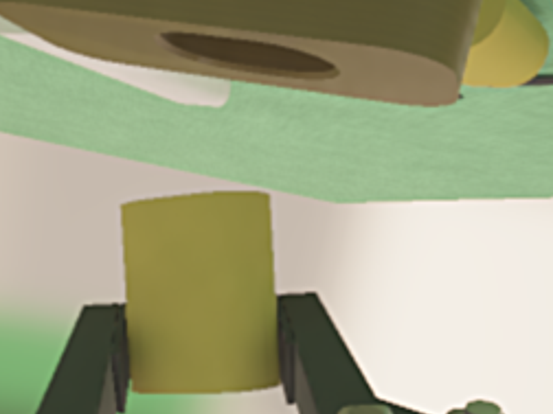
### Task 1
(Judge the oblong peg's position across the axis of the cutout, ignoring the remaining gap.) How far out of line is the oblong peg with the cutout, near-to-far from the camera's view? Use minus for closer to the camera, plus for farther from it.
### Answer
+3.4 mm
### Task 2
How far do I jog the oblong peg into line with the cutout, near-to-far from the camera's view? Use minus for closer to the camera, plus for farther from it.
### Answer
-3.4 mm
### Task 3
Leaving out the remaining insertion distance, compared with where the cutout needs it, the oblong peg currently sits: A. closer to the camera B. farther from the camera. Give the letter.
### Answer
B
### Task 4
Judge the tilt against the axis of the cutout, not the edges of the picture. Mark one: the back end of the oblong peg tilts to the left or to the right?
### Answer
right
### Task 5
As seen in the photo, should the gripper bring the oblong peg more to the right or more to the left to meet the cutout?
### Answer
It should bring it more to the right.
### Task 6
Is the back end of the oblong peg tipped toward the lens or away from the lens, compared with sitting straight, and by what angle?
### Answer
Toward the lens, 6°
